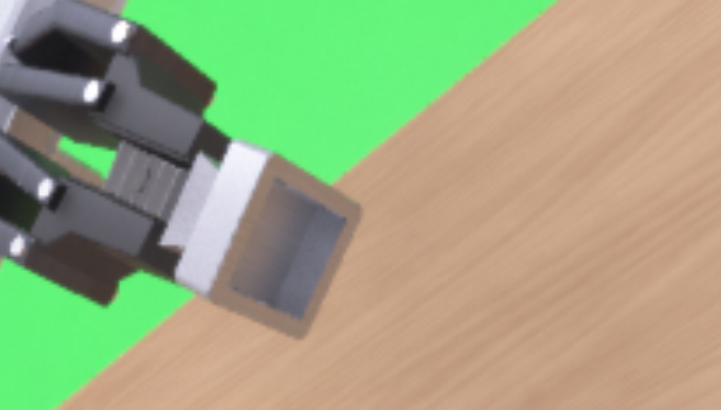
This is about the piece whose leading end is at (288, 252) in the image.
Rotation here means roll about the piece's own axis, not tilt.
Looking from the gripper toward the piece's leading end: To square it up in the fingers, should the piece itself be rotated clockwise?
no
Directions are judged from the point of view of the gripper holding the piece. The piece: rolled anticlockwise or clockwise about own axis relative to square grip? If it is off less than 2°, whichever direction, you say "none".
clockwise
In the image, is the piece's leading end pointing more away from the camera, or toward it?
toward
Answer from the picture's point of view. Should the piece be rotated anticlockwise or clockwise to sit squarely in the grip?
clockwise
